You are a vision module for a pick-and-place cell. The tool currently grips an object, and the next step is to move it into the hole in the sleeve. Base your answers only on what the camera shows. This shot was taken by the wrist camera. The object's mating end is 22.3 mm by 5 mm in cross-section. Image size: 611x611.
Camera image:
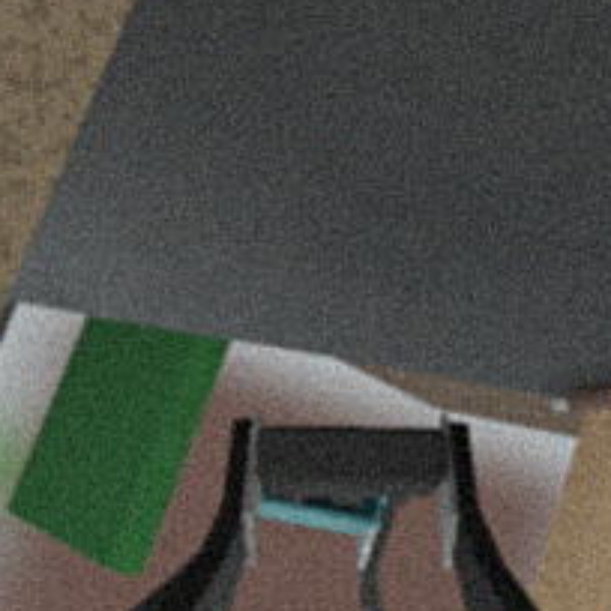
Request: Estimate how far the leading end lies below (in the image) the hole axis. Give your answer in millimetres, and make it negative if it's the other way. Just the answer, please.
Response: 2

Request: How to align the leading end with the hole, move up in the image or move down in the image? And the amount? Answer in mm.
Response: up, 2 mm

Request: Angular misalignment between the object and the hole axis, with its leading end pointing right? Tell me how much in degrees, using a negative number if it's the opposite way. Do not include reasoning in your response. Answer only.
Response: 9

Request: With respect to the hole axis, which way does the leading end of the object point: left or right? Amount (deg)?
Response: right, 9 deg

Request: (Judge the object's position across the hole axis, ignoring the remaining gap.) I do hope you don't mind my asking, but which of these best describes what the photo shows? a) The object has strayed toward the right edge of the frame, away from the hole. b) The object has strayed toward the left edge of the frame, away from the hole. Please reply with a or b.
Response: a

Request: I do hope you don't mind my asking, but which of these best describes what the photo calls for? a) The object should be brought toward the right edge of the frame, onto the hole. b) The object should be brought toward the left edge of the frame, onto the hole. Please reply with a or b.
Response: b

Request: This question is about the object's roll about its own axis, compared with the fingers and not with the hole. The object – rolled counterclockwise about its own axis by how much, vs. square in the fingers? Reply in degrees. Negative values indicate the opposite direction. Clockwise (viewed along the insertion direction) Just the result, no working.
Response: 0

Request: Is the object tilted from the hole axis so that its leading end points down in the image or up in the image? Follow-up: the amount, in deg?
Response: down, 1 deg

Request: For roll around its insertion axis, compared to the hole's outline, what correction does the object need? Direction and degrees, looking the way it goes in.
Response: Clockwise 9°

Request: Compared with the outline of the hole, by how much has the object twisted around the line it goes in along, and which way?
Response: Anticlockwise, 9°.

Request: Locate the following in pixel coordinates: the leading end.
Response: [347, 491]

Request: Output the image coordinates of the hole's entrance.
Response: [322, 493]

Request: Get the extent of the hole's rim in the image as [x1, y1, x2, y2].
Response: [261, 466, 381, 520]

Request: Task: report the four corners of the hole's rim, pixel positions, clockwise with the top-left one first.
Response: [268, 466], [381, 489], [375, 520], [261, 497]

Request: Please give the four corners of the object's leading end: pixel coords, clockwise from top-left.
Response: [291, 476], [402, 478], [402, 506], [291, 504]

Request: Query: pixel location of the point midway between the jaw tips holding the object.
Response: [350, 437]

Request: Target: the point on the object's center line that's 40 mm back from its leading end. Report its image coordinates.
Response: [350, 461]

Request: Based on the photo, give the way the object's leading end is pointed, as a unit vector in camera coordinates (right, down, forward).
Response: [-0.04, 0.25, 0.97]

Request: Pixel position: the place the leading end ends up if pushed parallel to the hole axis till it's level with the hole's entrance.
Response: [326, 501]
